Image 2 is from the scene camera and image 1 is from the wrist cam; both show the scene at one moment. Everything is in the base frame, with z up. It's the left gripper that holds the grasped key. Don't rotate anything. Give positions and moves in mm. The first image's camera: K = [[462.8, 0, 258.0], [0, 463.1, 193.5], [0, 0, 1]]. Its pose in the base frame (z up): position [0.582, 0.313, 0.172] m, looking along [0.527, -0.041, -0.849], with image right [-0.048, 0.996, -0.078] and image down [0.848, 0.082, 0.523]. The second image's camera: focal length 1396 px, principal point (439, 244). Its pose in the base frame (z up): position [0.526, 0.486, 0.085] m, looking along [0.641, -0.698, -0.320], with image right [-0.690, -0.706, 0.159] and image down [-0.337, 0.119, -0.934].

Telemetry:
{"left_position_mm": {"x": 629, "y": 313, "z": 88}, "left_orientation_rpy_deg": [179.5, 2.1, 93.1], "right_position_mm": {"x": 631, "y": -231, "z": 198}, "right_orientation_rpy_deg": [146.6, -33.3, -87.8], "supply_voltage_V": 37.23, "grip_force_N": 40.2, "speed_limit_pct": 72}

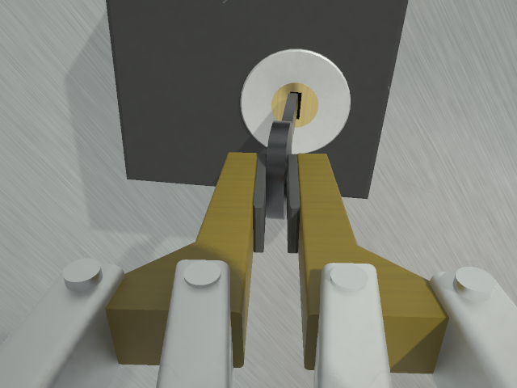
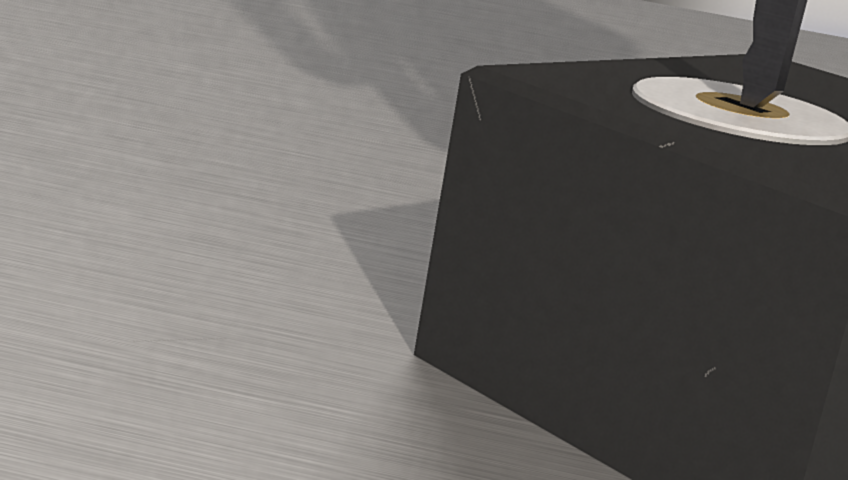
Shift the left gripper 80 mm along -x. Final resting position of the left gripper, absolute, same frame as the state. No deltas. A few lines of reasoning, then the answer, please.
Now at {"x": 629, "y": 313, "z": 88}
Move by {"x": -80, "y": 0, "z": 0}
x: 629 - 80 = 549
y: 313 + 0 = 313
z: 88 + 0 = 88
Answer: {"x": 549, "y": 313, "z": 88}
